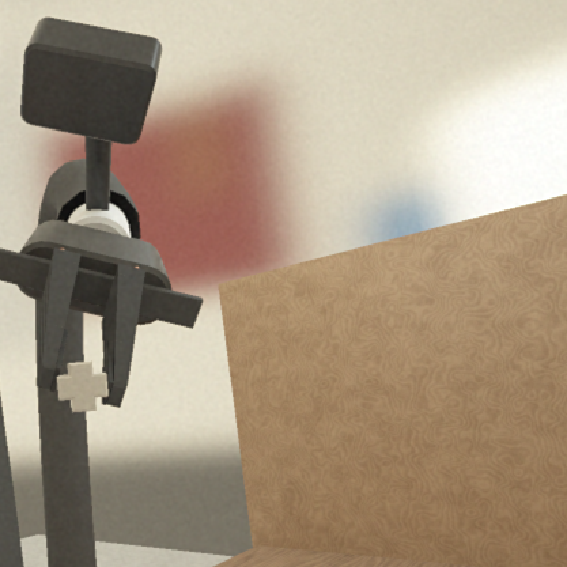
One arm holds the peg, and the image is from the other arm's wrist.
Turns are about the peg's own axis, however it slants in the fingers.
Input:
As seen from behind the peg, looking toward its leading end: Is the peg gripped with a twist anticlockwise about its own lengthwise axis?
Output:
No
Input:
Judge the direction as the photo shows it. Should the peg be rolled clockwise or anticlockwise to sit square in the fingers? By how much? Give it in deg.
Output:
19° clockwise
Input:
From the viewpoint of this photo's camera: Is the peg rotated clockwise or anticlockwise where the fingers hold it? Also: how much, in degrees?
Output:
19° anticlockwise
